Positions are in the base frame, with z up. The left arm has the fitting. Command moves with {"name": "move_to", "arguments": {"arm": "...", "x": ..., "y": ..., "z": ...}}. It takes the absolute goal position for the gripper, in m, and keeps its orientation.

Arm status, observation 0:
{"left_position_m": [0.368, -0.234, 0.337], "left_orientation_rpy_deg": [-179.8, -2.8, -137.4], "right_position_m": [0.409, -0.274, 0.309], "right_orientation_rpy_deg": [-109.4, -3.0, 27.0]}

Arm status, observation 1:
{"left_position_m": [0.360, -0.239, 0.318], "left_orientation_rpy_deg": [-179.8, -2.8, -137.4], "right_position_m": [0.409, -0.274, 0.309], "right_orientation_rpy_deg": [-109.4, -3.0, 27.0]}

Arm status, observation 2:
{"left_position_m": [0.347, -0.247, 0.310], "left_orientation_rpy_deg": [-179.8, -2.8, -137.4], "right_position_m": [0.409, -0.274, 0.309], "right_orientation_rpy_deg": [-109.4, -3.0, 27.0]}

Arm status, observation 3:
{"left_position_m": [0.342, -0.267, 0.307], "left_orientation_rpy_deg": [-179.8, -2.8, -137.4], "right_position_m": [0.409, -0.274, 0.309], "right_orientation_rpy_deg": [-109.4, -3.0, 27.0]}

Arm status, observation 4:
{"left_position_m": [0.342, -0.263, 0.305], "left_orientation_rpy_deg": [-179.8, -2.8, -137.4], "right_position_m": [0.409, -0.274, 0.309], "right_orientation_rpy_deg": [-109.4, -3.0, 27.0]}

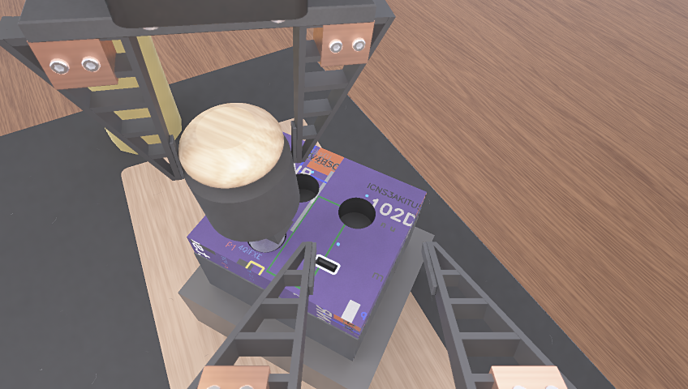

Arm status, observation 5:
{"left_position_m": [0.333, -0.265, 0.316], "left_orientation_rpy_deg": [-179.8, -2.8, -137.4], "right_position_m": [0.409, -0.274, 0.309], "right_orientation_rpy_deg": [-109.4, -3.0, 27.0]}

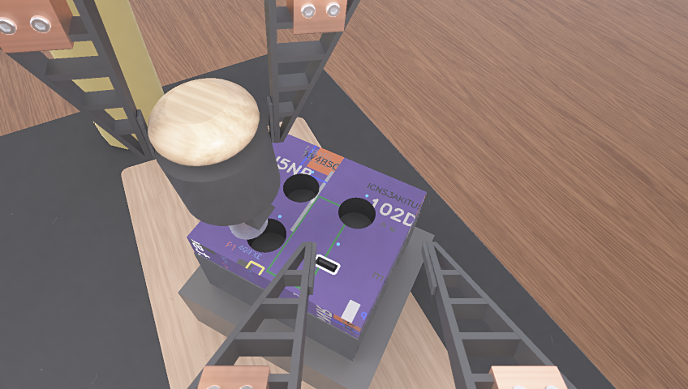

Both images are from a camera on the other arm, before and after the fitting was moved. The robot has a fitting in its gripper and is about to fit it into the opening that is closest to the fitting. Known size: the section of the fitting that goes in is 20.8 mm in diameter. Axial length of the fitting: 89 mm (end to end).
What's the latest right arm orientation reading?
[-109.4, -3.0, 27.0]
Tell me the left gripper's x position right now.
0.333 m
